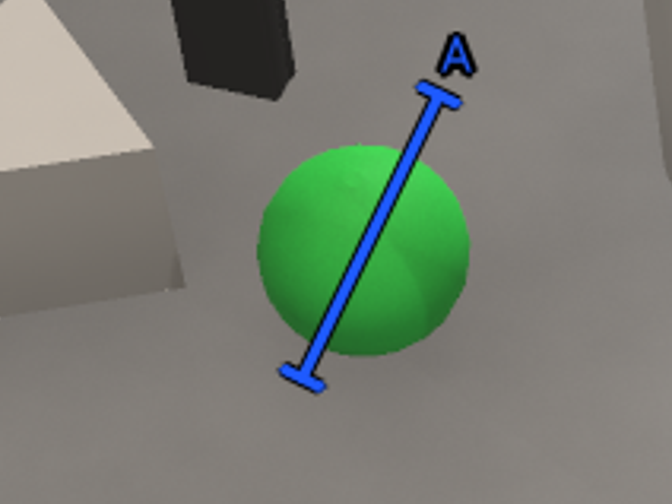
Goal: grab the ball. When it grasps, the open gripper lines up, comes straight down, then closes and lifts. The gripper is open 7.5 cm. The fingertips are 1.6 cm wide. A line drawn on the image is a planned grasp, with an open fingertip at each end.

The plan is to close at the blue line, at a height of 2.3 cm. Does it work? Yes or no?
Yes
